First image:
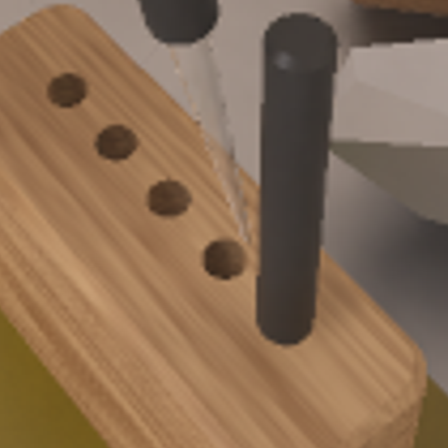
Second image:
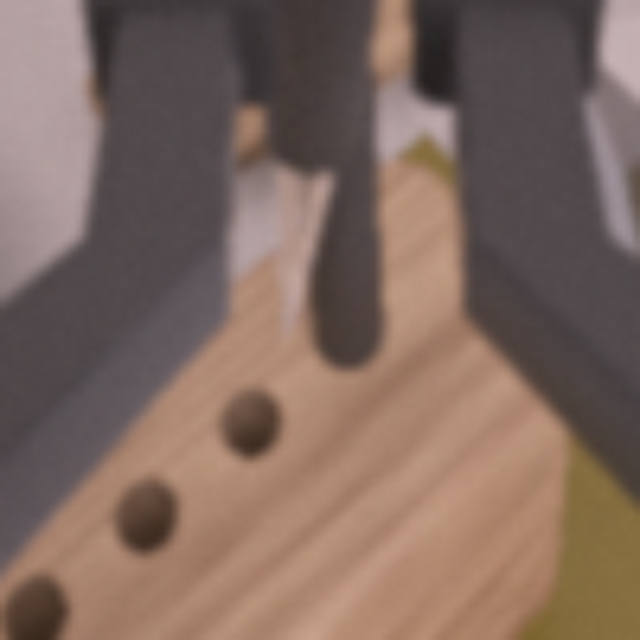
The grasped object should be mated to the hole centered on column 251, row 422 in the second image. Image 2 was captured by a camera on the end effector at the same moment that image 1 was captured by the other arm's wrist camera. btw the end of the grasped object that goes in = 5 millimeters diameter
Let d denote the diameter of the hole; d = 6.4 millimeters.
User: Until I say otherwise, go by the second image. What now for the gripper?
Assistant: Tilt the grasped object's tail end 4° to the left and 9° further from the camera, pivoting on its tip. Shift the grasped object 4 mm to the left and 2 mm nearer to the camera. Then slide it straight in.
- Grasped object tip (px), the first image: (247,240)
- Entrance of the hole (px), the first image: (224,258)
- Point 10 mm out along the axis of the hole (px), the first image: (224,219)
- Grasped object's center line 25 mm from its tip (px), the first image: (220,145)
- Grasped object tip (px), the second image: (285,334)
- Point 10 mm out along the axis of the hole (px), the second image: (244,375)
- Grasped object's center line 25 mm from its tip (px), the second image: (296,245)
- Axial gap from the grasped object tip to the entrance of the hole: 11 mm
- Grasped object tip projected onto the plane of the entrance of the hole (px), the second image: (291,388)
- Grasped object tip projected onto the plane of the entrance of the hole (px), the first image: (247,283)
